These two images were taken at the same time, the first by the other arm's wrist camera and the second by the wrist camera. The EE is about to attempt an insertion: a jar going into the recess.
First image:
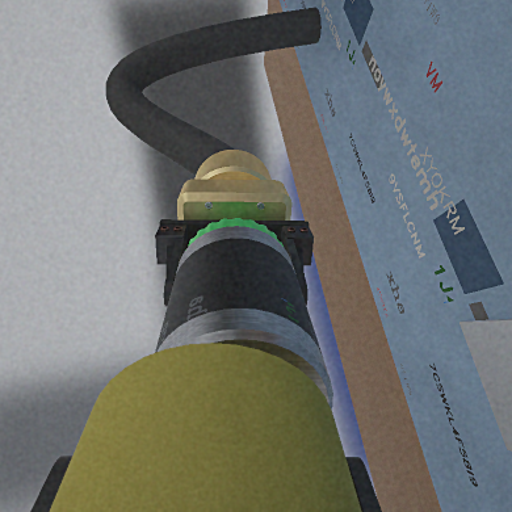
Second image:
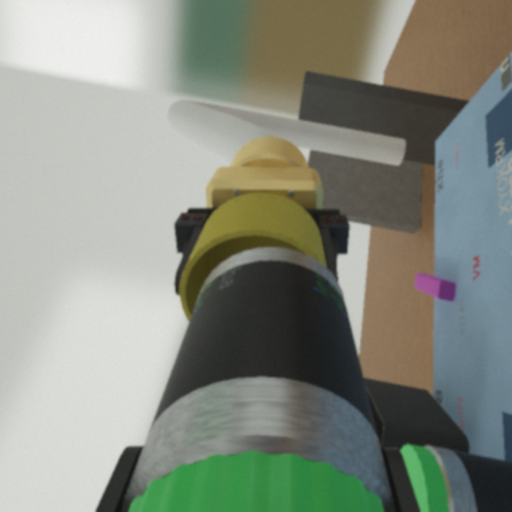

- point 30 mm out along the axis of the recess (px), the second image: (250, 348)
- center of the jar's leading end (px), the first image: (239, 411)

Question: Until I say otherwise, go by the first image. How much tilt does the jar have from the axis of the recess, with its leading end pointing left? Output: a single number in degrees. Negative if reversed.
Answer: -0.5
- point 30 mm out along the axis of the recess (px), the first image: (217, 358)
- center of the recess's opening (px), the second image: (255, 298)
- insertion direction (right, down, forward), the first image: [0.01, 0.33, -0.94]

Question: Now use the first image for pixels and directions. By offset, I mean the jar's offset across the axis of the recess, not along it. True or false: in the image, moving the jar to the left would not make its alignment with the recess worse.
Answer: True

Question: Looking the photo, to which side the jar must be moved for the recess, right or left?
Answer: Left
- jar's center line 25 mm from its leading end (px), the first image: (237, 352)
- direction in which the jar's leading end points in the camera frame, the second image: [-0.01, -0.35, 0.94]
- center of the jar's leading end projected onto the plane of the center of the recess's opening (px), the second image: (272, 291)

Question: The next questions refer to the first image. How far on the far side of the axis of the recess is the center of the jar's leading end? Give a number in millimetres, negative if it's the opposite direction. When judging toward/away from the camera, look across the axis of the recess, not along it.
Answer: +3.4

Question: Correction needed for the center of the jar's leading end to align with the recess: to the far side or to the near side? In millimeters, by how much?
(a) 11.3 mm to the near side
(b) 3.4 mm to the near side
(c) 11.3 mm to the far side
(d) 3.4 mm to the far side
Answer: b
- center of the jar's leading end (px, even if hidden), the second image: (272, 308)
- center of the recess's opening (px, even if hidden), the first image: (212, 439)
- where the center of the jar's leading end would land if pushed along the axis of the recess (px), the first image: (239, 448)

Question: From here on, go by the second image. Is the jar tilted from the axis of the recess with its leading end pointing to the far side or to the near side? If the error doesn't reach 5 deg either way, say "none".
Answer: none

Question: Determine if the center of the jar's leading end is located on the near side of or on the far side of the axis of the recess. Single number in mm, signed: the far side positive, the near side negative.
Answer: -4.0
